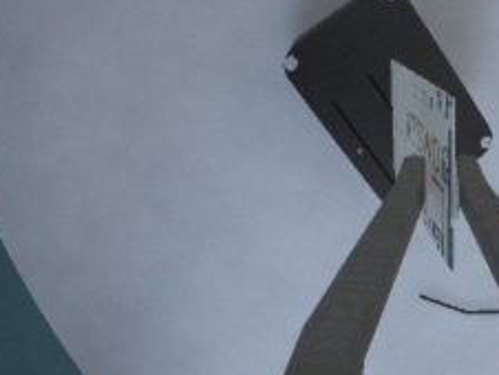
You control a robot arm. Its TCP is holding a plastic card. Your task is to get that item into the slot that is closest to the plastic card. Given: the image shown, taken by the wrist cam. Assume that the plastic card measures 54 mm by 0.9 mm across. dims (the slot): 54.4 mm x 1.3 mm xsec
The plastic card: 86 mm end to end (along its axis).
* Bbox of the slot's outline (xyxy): [368, 75, 432, 164]
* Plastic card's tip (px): (393, 119)

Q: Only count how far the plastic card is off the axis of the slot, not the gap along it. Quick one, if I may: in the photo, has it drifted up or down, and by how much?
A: Up, 3.6 mm

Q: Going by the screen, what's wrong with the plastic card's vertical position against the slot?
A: It's high

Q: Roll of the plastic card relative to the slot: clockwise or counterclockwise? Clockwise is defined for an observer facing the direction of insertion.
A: Clockwise

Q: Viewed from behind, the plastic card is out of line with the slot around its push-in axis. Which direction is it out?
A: Clockwise
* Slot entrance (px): (401, 121)

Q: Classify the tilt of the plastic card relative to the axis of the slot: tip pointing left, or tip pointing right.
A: Left

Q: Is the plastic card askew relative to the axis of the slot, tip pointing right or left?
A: Left

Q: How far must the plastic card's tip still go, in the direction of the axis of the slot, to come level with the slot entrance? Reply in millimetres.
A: Unclear from this far: roughly 0 to 13 mm. A closer look would help.

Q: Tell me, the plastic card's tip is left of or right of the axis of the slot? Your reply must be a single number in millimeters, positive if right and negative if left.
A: -4.8

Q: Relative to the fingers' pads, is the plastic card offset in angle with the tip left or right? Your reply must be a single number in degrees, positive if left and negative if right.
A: +15
